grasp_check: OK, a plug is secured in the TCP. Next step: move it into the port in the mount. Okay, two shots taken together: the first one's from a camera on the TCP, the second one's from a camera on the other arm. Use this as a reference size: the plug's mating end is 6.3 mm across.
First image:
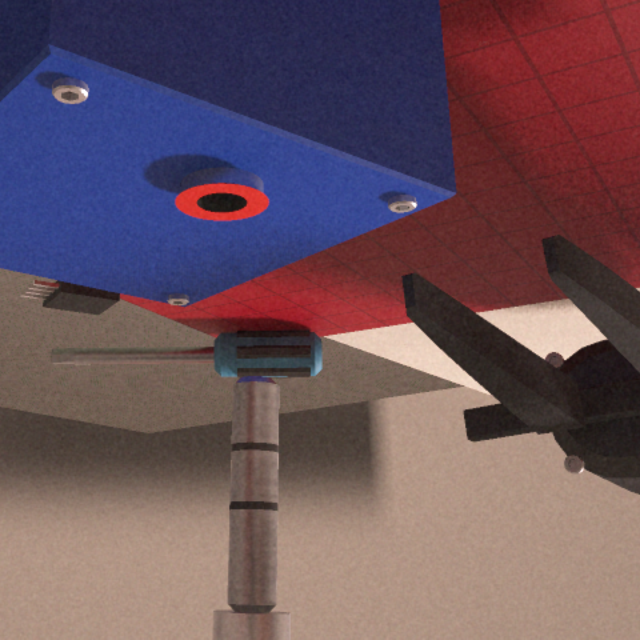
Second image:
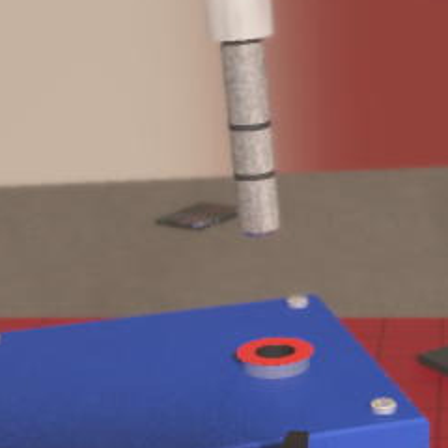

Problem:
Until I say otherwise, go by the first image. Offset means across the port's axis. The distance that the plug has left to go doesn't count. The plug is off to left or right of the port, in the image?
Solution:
Right
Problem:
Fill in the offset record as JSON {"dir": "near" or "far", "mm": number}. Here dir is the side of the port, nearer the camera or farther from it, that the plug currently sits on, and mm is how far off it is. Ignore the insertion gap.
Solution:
{"dir": "far", "mm": 7.6}
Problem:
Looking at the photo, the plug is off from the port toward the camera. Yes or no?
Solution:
No
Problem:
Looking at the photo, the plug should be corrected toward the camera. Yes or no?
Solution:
Yes
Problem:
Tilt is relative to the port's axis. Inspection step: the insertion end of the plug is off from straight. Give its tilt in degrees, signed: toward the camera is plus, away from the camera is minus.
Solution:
1.7°
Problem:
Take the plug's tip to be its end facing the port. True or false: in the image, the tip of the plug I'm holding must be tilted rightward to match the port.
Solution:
False
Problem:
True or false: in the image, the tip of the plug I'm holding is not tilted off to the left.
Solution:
True
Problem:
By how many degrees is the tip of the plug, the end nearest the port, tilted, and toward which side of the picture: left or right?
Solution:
1.6° to the right
